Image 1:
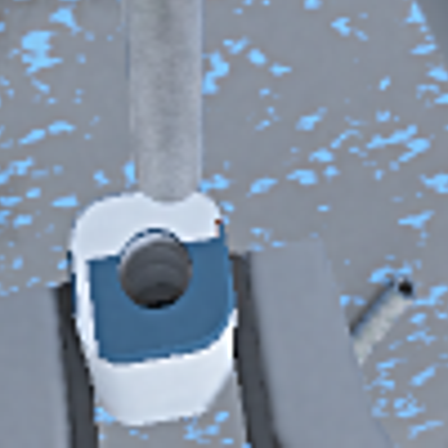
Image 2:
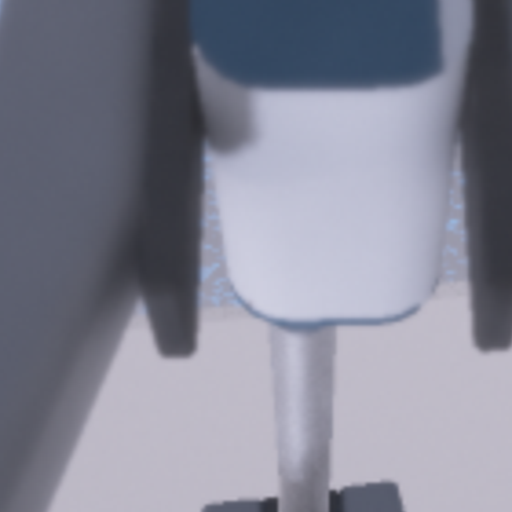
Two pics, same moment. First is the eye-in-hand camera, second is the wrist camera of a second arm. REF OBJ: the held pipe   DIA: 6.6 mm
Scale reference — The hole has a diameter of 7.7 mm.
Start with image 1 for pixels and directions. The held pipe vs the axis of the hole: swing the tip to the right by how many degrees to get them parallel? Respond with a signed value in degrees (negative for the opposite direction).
1
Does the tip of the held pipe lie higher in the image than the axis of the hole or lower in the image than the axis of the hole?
higher
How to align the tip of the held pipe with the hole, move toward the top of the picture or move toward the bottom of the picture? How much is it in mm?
down, 3.9 mm
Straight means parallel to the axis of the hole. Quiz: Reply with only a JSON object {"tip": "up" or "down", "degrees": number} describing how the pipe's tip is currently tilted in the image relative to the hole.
{"tip": "down", "degrees": 3}
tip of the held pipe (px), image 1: [168, 168]
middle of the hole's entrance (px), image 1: [155, 268]
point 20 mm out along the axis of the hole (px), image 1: [148, 216]
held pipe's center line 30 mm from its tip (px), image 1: [163, 45]
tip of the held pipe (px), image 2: [302, 300]
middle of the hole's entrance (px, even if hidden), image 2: [327, 232]
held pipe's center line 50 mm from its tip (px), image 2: [304, 448]
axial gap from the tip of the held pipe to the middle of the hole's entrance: 21.6 mm
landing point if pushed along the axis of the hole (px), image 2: [296, 193]
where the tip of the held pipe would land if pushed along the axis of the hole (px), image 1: [173, 228]
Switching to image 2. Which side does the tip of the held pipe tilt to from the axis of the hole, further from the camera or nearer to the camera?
nearer
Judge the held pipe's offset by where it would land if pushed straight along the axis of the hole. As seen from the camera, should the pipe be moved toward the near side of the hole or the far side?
near
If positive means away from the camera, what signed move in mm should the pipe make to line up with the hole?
-3.6 mm
